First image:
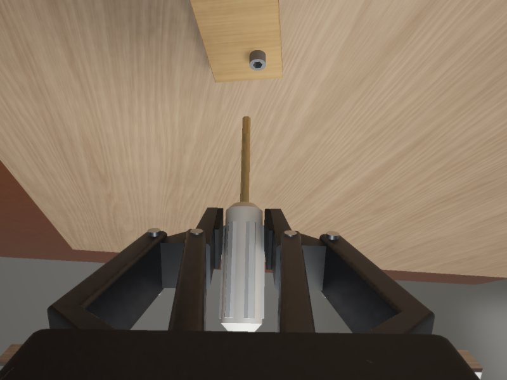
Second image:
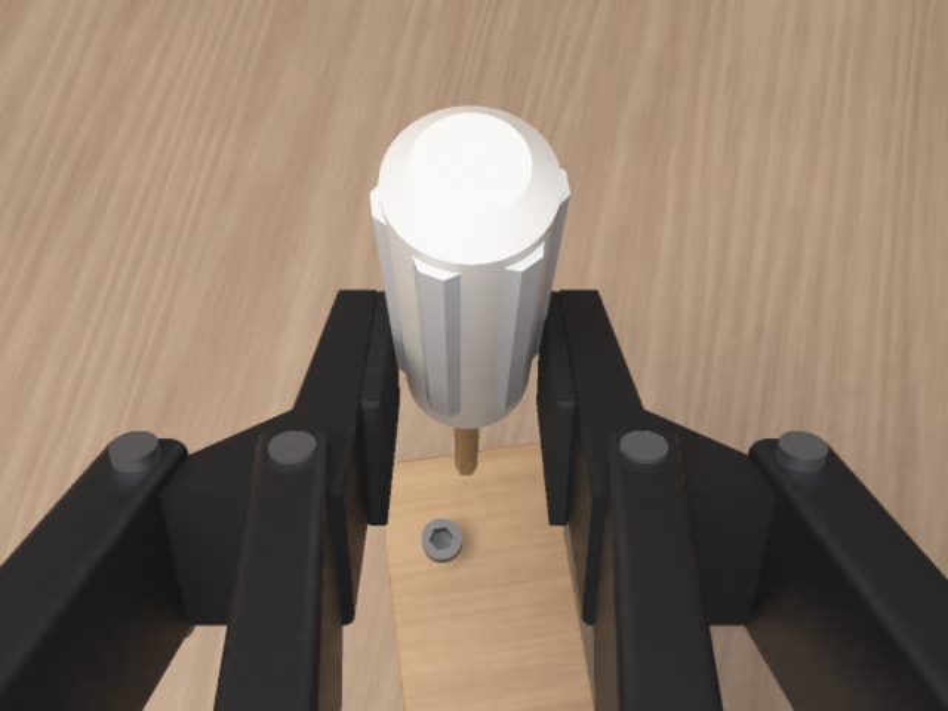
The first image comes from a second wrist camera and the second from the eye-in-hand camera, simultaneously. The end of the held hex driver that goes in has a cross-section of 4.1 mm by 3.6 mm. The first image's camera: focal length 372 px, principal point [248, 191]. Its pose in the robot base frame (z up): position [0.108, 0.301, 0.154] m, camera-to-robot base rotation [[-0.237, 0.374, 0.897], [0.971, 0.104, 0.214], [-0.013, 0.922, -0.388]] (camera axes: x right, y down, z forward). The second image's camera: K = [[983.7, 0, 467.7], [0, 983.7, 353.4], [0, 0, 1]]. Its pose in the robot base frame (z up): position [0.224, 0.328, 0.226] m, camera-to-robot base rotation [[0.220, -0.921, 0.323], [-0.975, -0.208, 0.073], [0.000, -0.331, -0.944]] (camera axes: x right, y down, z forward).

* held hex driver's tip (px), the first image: [246, 117]
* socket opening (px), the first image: [257, 64]
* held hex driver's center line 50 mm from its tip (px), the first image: [244, 211]
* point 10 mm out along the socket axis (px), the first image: [257, 80]
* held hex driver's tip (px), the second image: [466, 466]
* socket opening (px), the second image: [441, 538]
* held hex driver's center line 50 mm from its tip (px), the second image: [467, 370]
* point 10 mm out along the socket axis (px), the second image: [440, 530]
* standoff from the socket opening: 25.9 mm
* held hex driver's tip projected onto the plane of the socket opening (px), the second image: [466, 493]
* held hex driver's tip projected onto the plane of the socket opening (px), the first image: [247, 77]

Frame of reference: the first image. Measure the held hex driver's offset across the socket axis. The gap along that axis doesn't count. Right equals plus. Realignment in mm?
5.4 mm

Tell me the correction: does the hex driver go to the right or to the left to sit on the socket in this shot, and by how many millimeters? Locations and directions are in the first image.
To the right, 5.4 millimeters

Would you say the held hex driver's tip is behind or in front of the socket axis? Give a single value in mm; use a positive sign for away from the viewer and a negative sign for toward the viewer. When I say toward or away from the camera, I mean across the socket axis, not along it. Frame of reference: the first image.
9.3

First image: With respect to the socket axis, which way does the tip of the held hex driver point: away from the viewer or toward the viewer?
toward

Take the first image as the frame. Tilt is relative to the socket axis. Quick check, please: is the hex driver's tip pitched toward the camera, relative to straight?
Yes

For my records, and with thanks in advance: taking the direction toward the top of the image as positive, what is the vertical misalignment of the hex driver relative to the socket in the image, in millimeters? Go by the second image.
+9.4 mm

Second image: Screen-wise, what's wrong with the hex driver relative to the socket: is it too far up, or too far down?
It's too far up on the screen.
